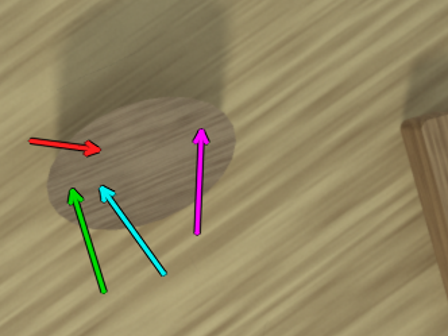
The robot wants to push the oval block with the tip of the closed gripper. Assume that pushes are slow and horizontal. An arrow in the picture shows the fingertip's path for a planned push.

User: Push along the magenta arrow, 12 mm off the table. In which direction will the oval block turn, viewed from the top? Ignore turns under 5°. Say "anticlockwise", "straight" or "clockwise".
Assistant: anticlockwise
